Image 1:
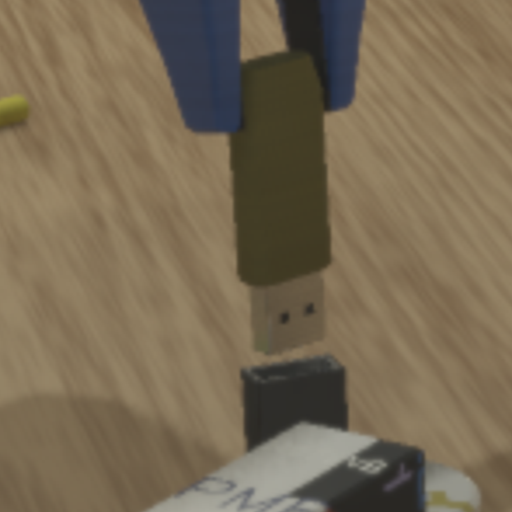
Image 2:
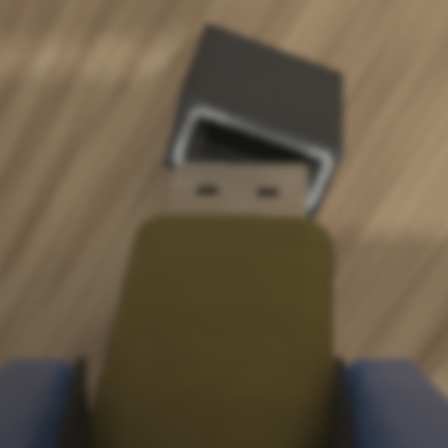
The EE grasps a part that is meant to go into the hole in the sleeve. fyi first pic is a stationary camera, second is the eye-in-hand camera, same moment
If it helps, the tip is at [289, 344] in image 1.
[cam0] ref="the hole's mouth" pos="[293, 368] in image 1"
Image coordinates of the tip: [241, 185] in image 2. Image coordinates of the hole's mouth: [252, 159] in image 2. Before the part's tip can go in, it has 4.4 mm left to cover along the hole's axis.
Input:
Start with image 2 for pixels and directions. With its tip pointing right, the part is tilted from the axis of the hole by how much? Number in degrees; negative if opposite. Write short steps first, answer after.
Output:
Tip at [241, 185]
30 mm back along its center line: [218, 367]
If it were straight, that would be at [216, 373]
The difference has a component of 1.6 px right
At about 13.53 px/mm, that's 1.6 / 13.53 = 0.1 mm
Its rear end leans asin(0.1 / 30) = 0° that way
Answer: 0
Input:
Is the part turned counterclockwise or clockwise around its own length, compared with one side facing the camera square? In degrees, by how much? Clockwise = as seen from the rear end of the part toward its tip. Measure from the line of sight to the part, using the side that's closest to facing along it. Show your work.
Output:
Across its tip, its midline runs from [176, 184] to [308, 187]
Square to the camera, that would run from [176, 177] to [307, 193]
So it's rolled about 7° counterclockwise
Answer: Counterclockwise, 7°
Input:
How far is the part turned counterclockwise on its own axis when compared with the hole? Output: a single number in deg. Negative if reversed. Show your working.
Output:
Across its tip, its midline runs from [176, 184] to [308, 187]
Matched to the hole, that would run from [179, 163] to [303, 207]
So it's rolled about 21° counterclockwise
Answer: 21
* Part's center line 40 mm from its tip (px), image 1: [274, 101]
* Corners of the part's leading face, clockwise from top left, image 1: [252, 350], [308, 332], [327, 338], [270, 356]
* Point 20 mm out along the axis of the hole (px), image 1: [286, 250]
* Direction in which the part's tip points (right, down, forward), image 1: [0.00, 0.90, 0.43]
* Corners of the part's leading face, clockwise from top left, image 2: [175, 161], [308, 164], [307, 209], [176, 206]
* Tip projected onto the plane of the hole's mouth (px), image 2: [244, 163]
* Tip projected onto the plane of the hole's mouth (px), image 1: [291, 370]
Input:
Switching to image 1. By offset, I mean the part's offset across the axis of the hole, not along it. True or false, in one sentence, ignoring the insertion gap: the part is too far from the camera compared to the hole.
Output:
False, it is not too far from the camera.
